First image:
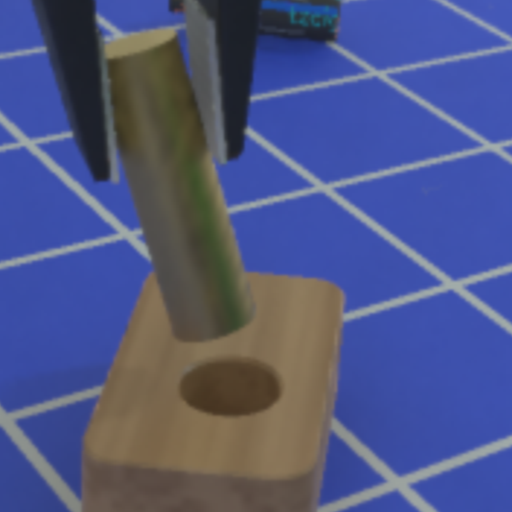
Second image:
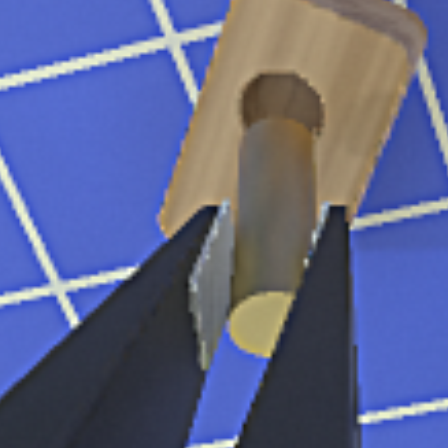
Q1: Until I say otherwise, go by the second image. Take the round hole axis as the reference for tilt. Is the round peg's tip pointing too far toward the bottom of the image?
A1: No

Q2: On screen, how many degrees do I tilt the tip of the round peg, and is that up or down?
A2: 13°, down

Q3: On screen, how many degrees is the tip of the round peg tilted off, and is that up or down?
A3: 13°, up

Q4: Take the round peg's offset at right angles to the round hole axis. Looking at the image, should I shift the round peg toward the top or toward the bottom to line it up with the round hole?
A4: Shift it toward the top of the image.

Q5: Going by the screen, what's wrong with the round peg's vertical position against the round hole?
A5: It's low

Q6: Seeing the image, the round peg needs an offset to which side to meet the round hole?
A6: The left

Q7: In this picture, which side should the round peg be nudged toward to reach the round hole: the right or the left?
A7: It should be nudged toward the left.

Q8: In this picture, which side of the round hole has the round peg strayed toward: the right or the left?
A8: It has strayed toward the right.

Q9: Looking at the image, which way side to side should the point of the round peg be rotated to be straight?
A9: Right

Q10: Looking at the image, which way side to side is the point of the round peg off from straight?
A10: Left

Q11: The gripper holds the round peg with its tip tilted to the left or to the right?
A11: The tip is tilted to the left.
